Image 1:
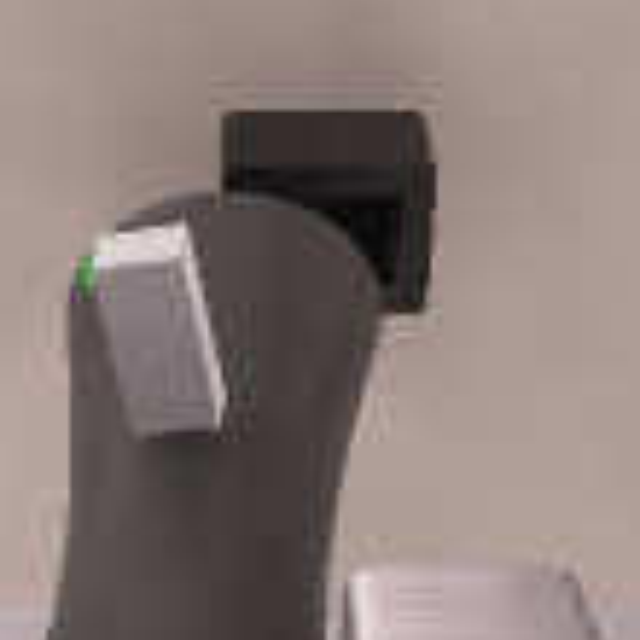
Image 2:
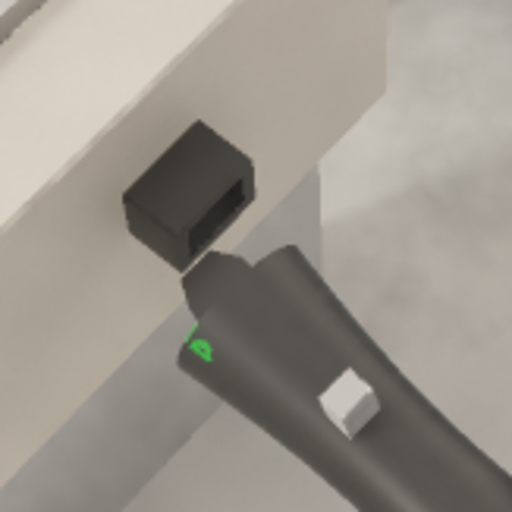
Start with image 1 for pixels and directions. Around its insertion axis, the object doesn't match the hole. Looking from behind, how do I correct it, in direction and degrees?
Clockwise by 12°

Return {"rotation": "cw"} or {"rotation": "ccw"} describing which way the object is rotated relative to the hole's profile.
{"rotation": "ccw"}

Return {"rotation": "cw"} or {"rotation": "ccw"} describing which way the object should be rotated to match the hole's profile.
{"rotation": "cw"}

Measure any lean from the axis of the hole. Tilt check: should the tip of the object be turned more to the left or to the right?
left

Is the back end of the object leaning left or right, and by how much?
Left, 5°

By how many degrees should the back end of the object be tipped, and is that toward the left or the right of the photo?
5°, toward the right.

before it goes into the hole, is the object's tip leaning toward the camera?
yes

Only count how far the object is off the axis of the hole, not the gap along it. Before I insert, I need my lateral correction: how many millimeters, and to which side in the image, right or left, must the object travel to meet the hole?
4.5 mm, right

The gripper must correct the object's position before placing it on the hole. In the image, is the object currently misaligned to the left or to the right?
To the left

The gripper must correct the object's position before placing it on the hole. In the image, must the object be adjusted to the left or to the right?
To the right
